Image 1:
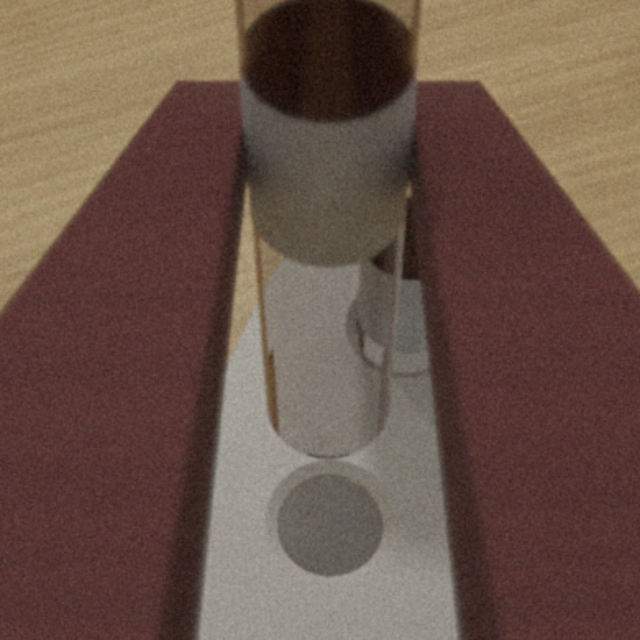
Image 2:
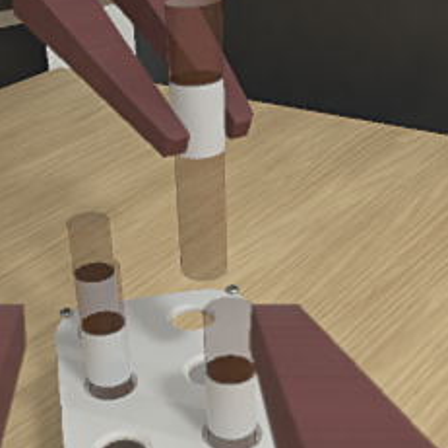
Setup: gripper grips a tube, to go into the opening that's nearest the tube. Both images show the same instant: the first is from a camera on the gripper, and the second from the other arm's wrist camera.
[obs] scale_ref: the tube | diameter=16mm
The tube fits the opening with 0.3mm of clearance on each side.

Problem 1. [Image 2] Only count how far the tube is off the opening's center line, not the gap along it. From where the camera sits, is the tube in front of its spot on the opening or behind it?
behind
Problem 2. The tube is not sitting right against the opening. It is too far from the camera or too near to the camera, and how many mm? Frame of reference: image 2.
Too far from the camera, by 1.6 mm.
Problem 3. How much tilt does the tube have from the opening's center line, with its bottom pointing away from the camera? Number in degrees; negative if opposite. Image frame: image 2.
0
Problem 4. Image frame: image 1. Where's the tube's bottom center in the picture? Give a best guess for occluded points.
(328, 404)
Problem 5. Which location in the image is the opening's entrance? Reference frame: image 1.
(330, 520)
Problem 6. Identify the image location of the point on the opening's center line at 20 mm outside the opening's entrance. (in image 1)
(330, 463)
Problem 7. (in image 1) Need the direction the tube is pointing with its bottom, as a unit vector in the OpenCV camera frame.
[0.00, 0.63, 0.77]
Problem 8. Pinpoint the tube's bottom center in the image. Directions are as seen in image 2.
(204, 270)
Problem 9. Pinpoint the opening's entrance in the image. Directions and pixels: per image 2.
(209, 368)
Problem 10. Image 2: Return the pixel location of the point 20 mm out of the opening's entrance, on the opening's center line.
(208, 323)
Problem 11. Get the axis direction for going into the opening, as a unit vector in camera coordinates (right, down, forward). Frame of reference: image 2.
[0.08, 0.82, 0.56]
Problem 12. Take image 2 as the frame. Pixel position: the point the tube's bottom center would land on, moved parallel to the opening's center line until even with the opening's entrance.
(208, 366)
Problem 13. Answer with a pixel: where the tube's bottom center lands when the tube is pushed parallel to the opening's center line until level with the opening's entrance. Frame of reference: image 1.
(328, 530)
